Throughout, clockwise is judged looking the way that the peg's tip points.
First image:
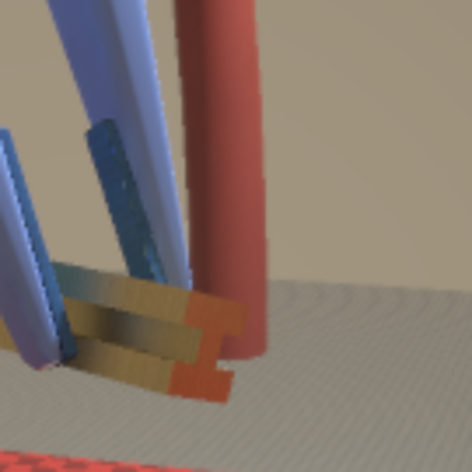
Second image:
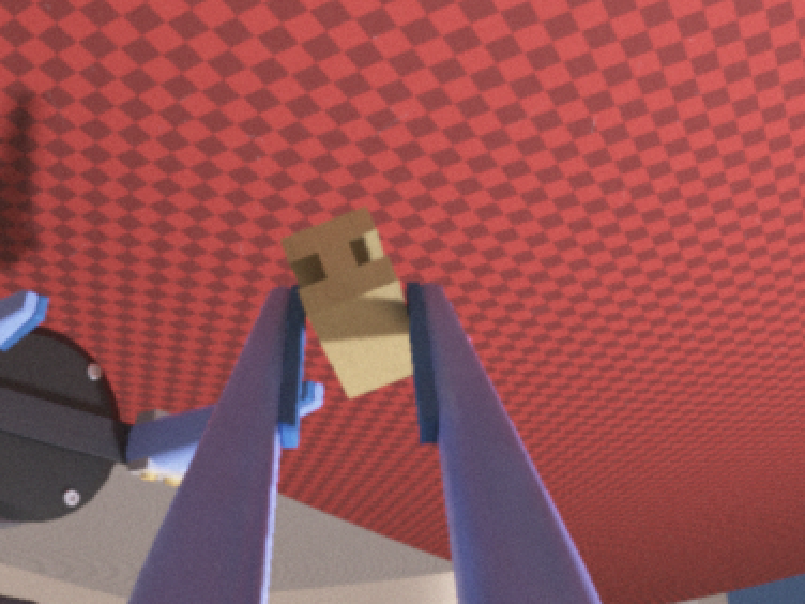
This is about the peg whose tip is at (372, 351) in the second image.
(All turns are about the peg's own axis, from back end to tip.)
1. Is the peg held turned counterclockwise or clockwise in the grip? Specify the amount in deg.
Counterclockwise, 18°
